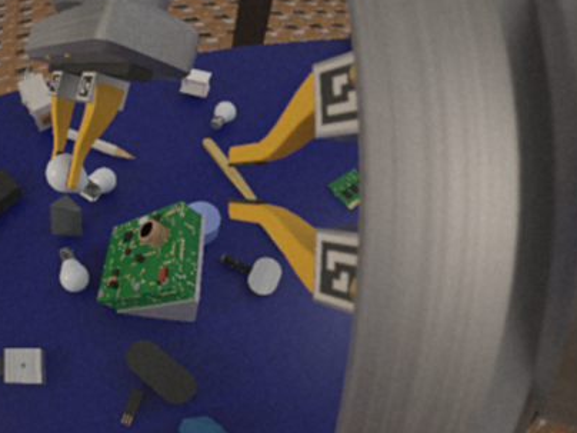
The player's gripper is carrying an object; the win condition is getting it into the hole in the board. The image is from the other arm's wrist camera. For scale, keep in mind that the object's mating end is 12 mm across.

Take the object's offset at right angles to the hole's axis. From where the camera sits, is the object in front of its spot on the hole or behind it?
behind

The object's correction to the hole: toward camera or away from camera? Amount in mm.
Toward camera, 10 mm.

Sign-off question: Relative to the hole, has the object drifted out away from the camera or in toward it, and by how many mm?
Out away from the camera, 10 mm
